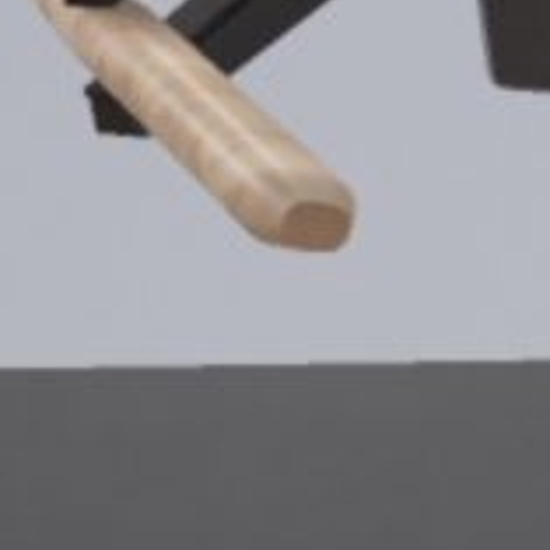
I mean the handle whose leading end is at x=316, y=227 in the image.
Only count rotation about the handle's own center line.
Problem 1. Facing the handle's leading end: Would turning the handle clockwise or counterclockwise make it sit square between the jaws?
counterclockwise
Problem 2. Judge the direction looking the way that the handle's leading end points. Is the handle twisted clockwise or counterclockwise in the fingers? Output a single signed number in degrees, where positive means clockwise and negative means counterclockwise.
-27
